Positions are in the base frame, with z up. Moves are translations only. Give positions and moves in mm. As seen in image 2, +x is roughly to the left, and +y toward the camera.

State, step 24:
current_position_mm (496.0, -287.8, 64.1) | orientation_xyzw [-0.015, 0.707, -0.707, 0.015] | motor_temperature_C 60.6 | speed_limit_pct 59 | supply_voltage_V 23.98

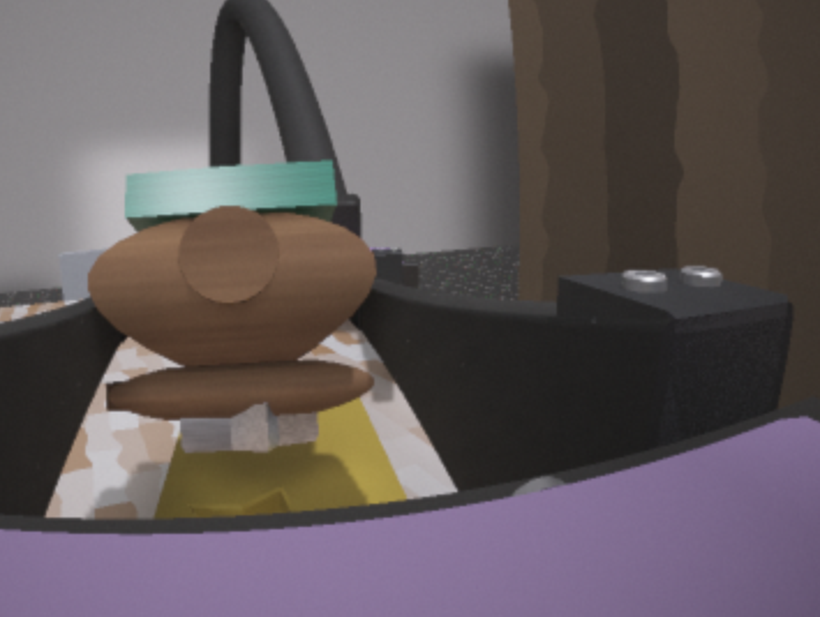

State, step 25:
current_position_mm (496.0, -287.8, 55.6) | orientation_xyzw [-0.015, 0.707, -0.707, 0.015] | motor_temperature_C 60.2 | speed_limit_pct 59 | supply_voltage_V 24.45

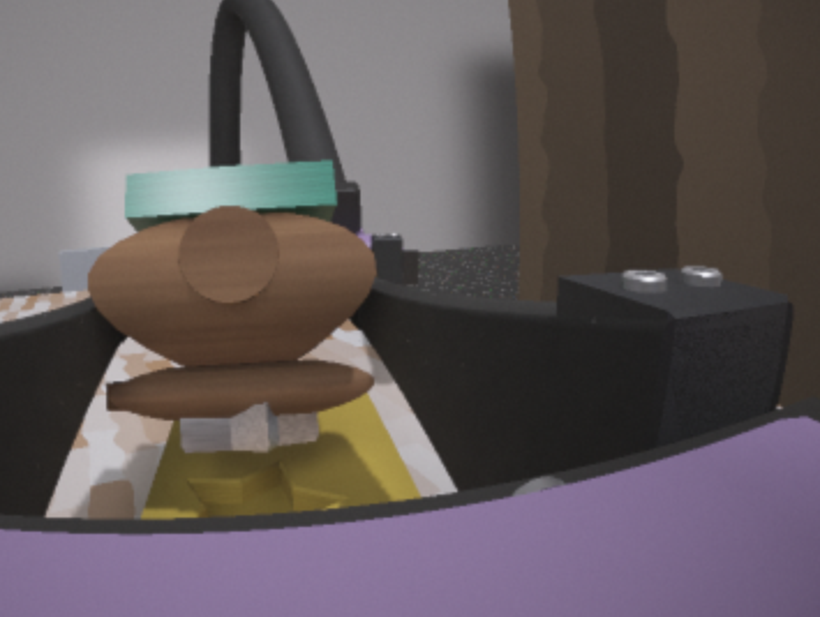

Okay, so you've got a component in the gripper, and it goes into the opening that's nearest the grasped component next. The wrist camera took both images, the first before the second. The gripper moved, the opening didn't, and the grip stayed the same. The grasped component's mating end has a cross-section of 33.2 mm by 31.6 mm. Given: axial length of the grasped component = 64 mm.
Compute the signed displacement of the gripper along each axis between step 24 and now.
(0.0, 0.0, -8.5)
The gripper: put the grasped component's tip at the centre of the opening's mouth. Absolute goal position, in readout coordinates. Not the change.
(494.9, -285.3, 40.4)
